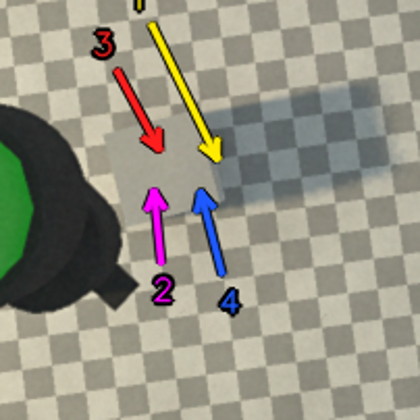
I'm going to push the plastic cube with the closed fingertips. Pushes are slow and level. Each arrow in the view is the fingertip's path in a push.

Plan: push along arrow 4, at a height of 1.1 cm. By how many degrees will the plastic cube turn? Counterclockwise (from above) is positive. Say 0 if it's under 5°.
18
